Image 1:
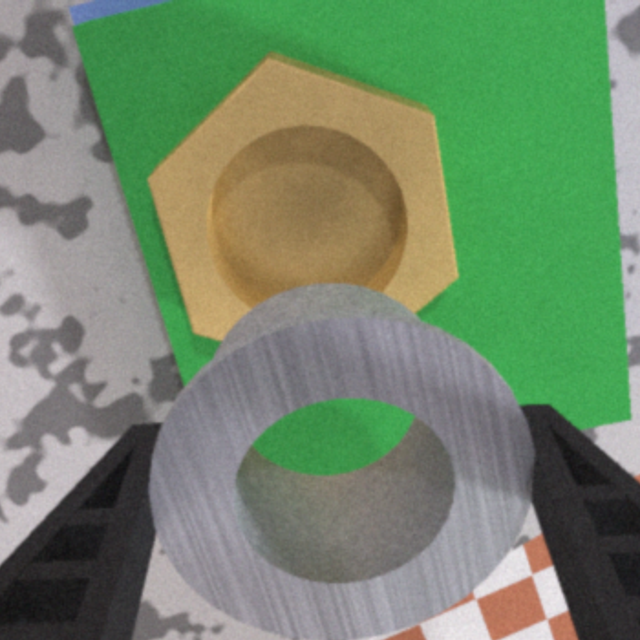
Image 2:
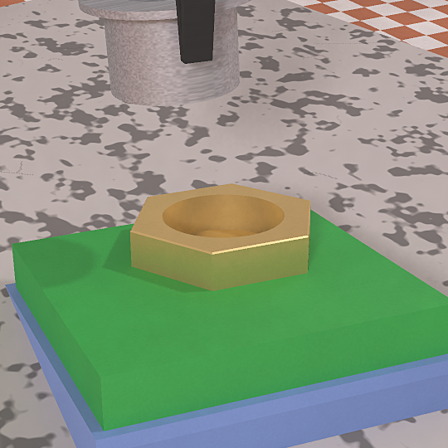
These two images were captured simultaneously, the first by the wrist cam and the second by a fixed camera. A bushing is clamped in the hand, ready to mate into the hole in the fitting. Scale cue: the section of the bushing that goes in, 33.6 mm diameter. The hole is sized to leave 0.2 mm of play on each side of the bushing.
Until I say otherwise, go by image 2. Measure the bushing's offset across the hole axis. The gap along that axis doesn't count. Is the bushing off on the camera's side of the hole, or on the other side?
the camera's side
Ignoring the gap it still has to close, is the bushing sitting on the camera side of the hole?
Yes
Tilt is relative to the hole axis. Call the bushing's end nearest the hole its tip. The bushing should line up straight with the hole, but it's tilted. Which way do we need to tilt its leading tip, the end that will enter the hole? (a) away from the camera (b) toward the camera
b
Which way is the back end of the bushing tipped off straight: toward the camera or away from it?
The back end is tipped toward the camera.
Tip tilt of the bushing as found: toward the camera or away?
As found, the tip is tilted 4.1° away from the camera.
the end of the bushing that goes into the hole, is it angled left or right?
right
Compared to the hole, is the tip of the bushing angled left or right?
Right.
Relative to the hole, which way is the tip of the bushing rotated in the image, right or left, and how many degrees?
Right, 2.5 degrees
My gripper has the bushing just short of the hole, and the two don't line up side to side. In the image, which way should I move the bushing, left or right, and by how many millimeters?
Right, 12.3 mm
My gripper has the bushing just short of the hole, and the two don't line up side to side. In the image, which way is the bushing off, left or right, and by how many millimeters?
Left, 12.3 mm
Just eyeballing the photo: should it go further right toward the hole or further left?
It should go further right.
